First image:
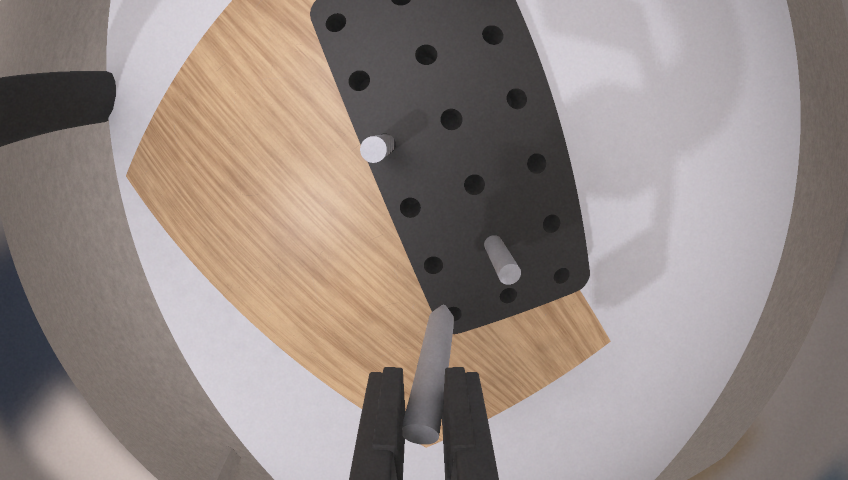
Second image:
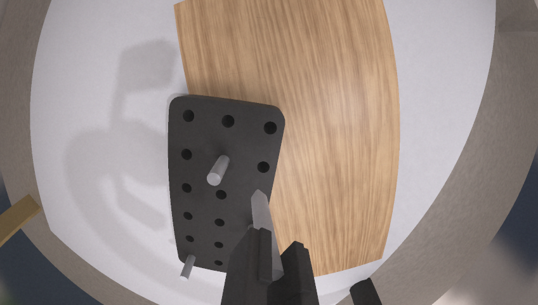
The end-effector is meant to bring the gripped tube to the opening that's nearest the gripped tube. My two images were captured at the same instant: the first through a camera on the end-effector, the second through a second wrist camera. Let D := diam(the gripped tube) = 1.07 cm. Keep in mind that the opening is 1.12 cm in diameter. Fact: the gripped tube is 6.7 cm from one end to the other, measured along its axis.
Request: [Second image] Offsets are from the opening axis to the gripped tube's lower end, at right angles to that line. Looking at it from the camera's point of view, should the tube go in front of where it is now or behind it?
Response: behind
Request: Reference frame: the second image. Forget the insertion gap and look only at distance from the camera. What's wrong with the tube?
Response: Too close to the camera.
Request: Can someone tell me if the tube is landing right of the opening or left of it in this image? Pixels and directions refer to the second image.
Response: It's landing left of it.
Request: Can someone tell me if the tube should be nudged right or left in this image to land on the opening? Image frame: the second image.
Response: It should be nudged right.
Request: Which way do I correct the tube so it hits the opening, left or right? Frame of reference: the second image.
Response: right
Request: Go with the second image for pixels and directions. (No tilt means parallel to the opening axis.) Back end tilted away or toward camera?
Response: away
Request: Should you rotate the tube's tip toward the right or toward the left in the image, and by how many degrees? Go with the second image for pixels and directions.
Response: Toward the right, 8°
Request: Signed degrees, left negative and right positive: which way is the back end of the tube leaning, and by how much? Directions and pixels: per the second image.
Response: +8°
